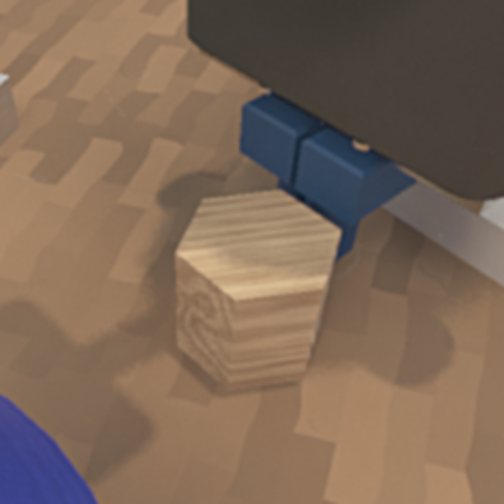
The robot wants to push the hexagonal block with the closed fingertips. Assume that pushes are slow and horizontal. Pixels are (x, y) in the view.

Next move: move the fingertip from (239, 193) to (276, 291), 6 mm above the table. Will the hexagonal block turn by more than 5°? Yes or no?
Yes
